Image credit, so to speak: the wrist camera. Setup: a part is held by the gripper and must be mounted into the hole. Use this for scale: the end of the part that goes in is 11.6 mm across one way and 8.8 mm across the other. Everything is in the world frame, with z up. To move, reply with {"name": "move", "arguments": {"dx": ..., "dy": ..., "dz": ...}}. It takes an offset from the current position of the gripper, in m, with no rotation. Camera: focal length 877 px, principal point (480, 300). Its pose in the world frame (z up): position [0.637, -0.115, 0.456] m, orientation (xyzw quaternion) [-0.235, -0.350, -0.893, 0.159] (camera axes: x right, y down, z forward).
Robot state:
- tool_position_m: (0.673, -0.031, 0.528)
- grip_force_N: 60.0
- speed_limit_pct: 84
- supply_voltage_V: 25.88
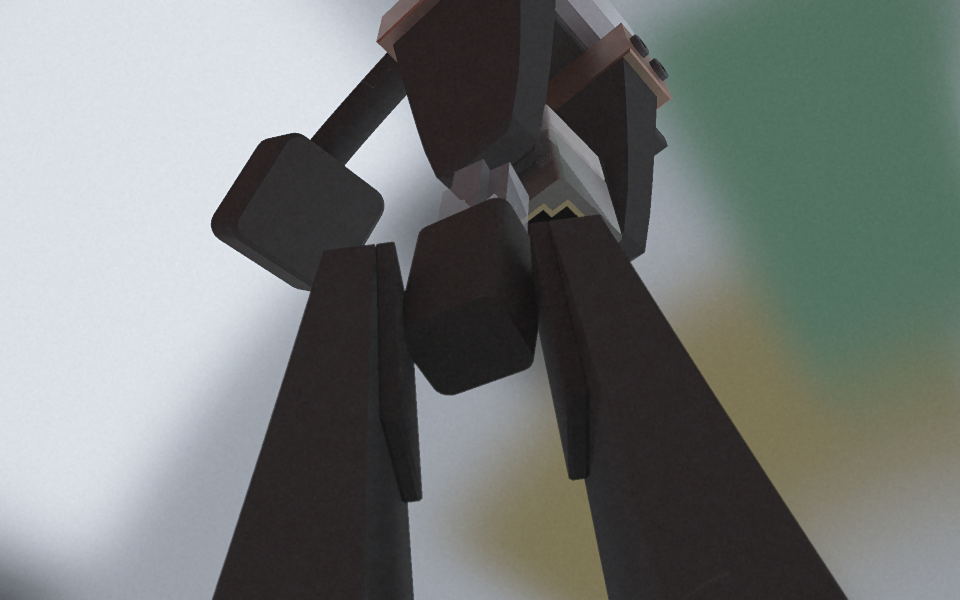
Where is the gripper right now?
(0.673, -0.031, 0.528)
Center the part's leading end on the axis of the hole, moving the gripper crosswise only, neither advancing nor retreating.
{"name": "move", "arguments": {"dx": -0.002, "dy": -0.002, "dz": 0.018}}
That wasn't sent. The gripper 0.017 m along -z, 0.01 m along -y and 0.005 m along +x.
{"name": "move", "arguments": {"dx": 0.005, "dy": -0.010, "dz": -0.017}}
